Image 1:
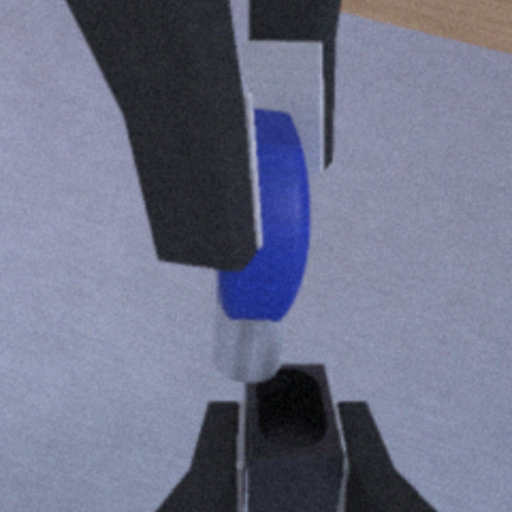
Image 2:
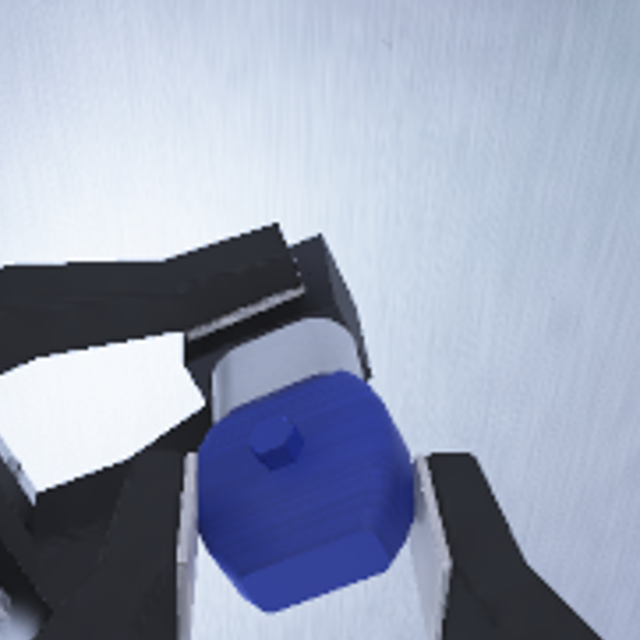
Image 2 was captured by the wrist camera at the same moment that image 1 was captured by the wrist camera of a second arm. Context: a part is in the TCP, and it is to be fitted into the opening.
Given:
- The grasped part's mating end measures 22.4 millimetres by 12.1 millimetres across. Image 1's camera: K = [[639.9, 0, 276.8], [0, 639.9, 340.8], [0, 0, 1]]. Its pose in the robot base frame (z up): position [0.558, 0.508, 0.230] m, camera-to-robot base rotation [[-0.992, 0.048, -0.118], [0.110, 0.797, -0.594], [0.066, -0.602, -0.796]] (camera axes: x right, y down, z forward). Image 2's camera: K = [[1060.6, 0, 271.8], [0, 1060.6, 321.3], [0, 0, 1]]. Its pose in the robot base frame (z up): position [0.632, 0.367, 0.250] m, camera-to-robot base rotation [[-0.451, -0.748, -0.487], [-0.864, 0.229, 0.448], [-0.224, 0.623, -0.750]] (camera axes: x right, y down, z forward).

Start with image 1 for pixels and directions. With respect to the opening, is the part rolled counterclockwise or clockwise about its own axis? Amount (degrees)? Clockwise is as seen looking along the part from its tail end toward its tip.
counterclockwise, 1 degree
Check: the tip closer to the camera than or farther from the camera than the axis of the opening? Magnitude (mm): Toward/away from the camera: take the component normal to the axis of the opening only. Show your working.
Image 1: tip at (244, 346), opening at (290, 405)
Image 2: tip at (283, 361), opening at (278, 371)
Let g be the gap along the axis, d the offset away from image 1's camera, and s the offset to the right in image 1
s ≈ -8.9 mm
In image 1 it looks 10.3 mm out along the axis: 0.75 g + 0.66 d + 0.03 s = 10.3
In image 2 it looks 0.9 mm across the axis (right is positive): 0.97 d + 0.25 s = 0.9
Solving: g = 11.3 mm, d = 3.2 mm
=> farther, 3.2 mm
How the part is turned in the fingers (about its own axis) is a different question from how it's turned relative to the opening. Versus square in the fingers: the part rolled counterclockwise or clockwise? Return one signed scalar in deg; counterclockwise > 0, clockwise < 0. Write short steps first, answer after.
Across its tip, its midline runs from (213, 345) to (275, 348)
Square in the fingers, that would run from (216, 337) to (273, 355)
So it's rolled about 26° counterclockwise
=> 26
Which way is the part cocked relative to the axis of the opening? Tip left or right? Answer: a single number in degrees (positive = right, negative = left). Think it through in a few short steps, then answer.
Tip at (244, 346)
30 mm back along its center line: (261, 193)
If it were straight, that would be at (244, 192)
The difference has a component of 17.1 px right
At about 6.33 px/mm, that's 17.1 / 6.33 = 2.7 mm
Its tail end leans asin(2.7 / 30) = 5° that way, so its tip points left
=> -5
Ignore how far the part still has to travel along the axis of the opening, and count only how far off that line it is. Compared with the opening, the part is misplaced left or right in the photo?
Left
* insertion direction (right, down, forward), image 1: [-0.03, 0.82, 0.58]
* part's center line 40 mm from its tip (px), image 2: (315, 569)
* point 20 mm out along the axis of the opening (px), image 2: (285, 448)
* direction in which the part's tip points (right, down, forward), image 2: [-0.09, -0.59, 0.80]
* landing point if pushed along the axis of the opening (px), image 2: (279, 322)
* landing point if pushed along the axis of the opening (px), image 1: (244, 393)
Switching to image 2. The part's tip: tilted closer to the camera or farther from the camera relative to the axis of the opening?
closer
